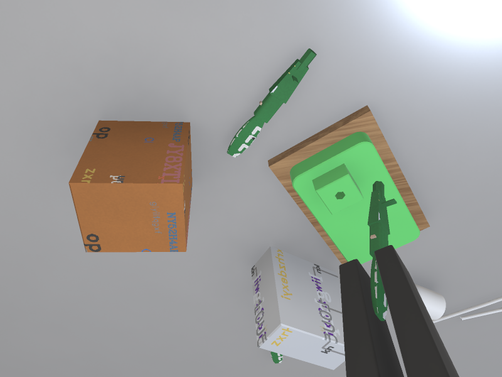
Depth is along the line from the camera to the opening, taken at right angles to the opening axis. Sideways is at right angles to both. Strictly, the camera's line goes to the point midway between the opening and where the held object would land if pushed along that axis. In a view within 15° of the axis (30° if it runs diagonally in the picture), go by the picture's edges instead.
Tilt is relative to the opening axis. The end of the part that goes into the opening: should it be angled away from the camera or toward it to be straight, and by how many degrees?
Away from the camera, 2°
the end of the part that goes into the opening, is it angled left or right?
right
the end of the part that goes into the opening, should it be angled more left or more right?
left
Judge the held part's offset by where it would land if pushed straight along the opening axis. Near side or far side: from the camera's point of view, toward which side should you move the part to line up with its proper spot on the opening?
Far side
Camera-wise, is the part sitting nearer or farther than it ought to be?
nearer
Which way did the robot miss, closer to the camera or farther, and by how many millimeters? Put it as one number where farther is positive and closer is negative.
-8 mm
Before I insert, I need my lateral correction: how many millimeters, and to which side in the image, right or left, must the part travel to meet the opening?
15 mm, left
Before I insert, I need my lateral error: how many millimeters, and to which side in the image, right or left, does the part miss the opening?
15 mm, right
